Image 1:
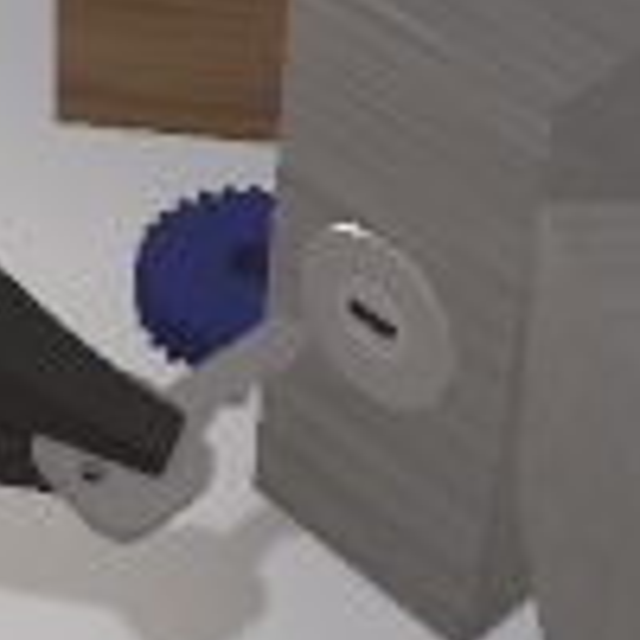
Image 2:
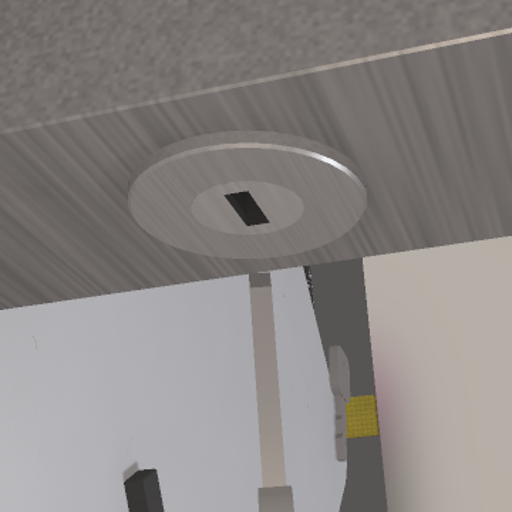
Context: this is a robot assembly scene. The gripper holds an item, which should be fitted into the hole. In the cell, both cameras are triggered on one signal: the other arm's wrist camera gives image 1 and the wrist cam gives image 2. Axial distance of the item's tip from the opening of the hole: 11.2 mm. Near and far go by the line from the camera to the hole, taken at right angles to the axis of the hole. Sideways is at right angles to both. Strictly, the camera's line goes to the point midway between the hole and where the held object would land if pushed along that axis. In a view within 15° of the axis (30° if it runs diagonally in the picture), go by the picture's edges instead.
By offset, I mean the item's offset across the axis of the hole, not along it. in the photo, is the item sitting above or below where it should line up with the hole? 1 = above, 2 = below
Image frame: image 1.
1

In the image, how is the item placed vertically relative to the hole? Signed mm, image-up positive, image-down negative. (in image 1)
+4.1 mm

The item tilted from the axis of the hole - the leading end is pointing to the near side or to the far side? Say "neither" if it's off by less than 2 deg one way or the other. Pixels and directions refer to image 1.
far side

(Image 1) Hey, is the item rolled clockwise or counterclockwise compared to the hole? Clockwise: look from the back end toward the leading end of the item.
clockwise

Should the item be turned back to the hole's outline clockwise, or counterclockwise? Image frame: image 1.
counterclockwise
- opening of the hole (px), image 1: (372, 320)
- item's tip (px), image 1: (304, 331)
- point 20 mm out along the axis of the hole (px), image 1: (275, 385)
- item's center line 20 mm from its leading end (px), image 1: (208, 397)
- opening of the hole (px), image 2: (247, 208)
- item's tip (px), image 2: (259, 277)
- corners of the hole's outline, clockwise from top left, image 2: (223, 194), (248, 190), (270, 222), (246, 226)
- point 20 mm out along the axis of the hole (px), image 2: (248, 357)
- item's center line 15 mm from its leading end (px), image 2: (268, 398)
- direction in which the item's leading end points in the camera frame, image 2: [-0.06, -0.92, 0.39]
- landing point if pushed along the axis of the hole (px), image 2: (258, 194)
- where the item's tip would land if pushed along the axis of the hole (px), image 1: (357, 295)

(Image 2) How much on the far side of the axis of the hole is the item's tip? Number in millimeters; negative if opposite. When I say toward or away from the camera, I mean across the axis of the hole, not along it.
-3.8

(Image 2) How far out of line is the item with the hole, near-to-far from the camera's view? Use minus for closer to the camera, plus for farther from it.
-3.8 mm
